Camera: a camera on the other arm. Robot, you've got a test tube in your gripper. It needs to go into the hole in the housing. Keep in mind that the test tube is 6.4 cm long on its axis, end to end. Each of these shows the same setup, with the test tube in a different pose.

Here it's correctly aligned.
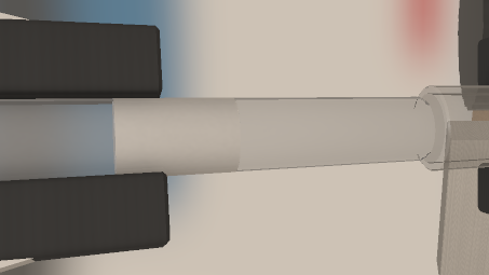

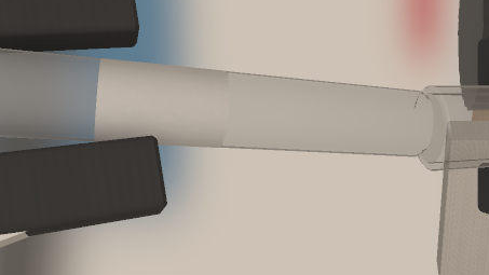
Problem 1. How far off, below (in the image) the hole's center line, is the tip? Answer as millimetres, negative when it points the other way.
-1

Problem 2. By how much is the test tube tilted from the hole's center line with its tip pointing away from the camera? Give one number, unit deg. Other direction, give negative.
-2
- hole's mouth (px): (429, 128)
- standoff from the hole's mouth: 3 mm

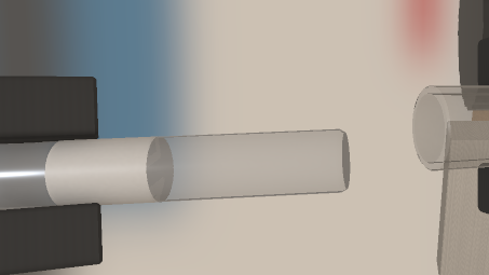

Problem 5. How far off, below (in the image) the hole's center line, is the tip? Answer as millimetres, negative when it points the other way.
5

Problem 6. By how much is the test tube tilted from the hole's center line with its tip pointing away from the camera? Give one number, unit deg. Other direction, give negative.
-26
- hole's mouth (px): (429, 128)
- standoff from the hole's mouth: 13 mm

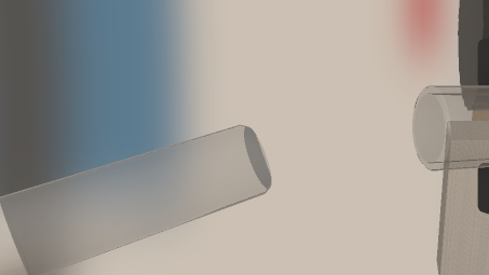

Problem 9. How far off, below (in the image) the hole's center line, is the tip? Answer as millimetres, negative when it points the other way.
4

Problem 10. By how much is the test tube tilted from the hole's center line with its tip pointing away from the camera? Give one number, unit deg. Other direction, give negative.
3
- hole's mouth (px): (429, 128)
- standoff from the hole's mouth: 30 mm

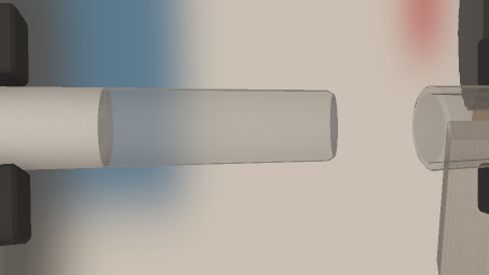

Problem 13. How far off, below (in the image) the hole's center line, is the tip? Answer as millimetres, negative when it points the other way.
-1

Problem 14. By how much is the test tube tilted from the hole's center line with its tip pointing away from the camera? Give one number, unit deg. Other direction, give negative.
-11
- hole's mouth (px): (429, 128)
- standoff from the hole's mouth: 19 mm
